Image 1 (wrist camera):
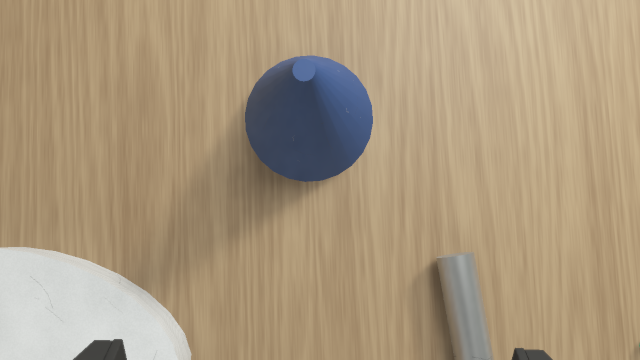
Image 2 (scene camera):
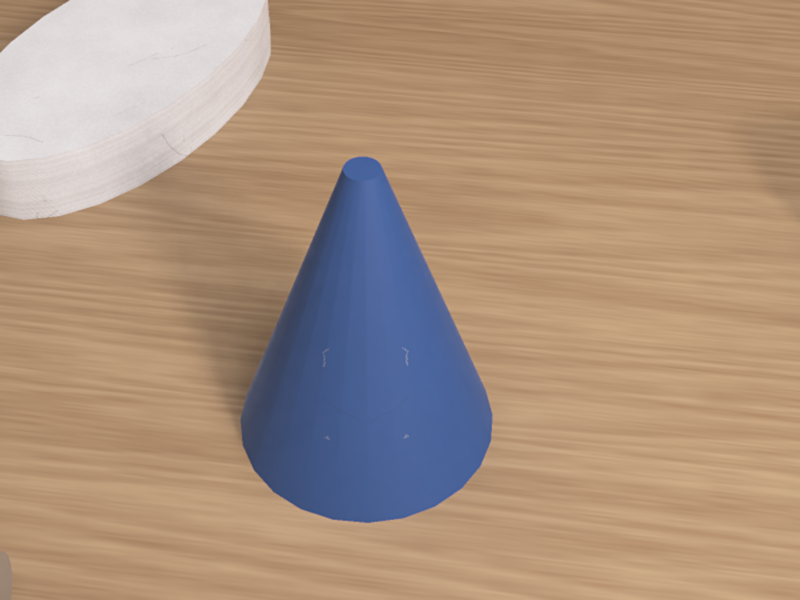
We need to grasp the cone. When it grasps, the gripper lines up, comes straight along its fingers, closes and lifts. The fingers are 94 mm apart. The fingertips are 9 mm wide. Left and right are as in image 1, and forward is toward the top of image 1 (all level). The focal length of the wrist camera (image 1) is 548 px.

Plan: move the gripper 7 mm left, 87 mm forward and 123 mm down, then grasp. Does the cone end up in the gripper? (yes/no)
yes

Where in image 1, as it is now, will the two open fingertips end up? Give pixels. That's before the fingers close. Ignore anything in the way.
(207, 110) and (401, 114)

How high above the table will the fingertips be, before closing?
24 mm
